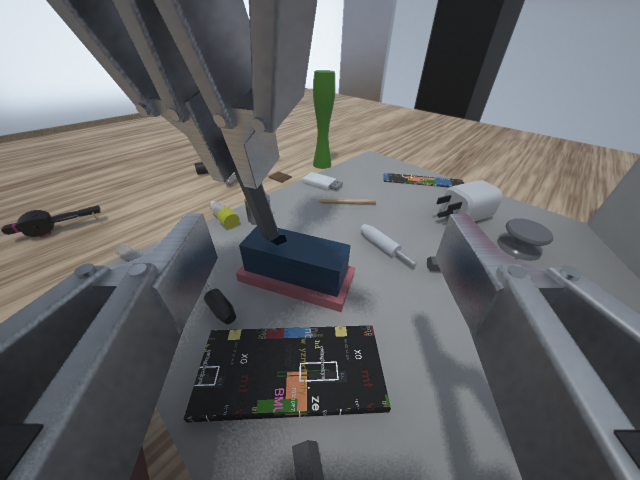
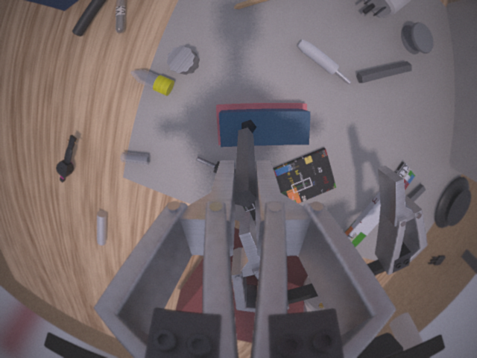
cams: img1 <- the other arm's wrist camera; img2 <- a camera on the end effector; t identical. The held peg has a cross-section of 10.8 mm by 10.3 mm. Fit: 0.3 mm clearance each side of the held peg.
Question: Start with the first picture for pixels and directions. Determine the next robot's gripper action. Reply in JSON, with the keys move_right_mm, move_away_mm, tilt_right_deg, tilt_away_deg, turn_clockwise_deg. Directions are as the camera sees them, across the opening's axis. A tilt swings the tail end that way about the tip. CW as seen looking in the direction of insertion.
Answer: {"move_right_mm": 4.3, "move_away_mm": 2.0, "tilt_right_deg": 9, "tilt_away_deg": 12, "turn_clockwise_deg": -2}

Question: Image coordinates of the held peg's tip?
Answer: [271, 234]

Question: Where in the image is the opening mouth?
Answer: [278, 239]

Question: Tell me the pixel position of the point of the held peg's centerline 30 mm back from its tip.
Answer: [257, 199]

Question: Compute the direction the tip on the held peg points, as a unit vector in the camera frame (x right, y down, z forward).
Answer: [0.08, 0.61, 0.79]

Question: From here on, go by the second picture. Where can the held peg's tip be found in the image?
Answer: [245, 134]

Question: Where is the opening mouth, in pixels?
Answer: [248, 127]

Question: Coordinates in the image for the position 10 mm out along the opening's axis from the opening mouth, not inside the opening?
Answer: [248, 129]

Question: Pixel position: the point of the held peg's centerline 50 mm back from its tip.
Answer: [244, 180]

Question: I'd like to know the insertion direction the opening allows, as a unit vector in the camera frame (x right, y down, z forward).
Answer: [-0.01, -0.39, 0.92]

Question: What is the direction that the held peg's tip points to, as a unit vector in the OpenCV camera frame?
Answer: [0.01, -0.62, 0.79]

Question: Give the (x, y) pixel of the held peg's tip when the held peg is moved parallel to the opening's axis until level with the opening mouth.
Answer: [244, 132]

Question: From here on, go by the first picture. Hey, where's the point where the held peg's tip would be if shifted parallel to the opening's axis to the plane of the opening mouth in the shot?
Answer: [272, 242]

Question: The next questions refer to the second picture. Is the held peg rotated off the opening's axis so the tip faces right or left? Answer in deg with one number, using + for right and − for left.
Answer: 1

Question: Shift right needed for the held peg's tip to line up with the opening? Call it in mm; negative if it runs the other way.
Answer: 2.5

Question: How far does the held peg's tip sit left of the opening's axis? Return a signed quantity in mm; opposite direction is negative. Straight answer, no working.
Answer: 2.5
